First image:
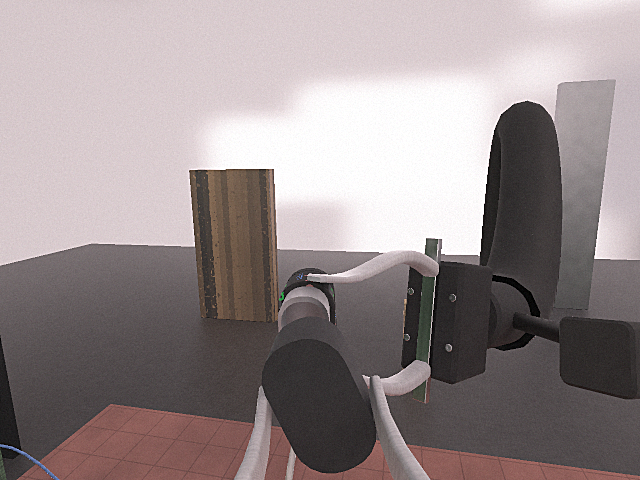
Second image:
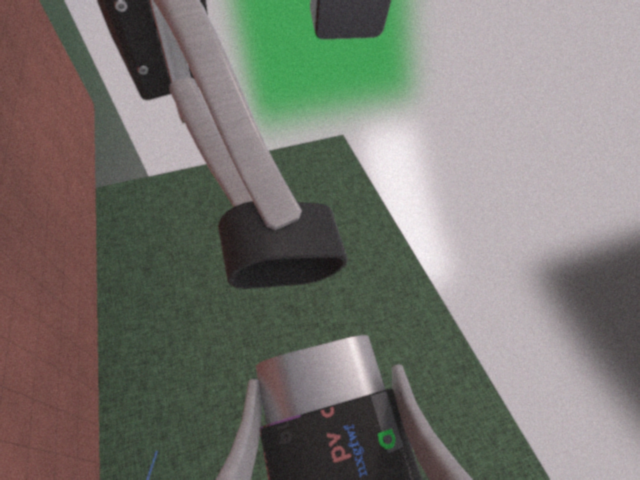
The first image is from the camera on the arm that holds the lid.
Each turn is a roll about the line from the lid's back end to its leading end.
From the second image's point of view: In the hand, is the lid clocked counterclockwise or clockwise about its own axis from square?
clockwise
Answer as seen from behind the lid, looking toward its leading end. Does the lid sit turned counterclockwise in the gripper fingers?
yes
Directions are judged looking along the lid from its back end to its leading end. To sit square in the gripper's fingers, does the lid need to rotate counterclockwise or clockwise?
clockwise
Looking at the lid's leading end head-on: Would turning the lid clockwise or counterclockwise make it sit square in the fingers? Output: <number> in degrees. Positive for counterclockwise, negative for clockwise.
21
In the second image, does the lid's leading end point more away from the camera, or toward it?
toward
